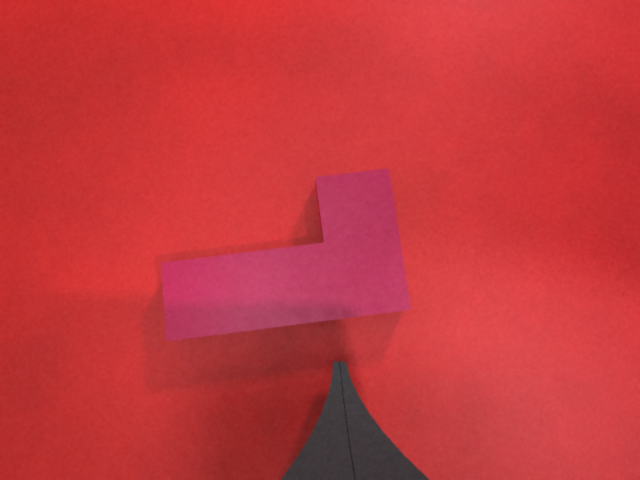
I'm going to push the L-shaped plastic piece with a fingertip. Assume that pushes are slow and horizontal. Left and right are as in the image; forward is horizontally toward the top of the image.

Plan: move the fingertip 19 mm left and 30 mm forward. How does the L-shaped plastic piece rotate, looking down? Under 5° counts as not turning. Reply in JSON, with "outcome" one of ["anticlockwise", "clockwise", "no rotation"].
{"outcome": "clockwise"}

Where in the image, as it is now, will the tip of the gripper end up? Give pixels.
[288, 286]

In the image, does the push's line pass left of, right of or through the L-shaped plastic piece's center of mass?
Left of it
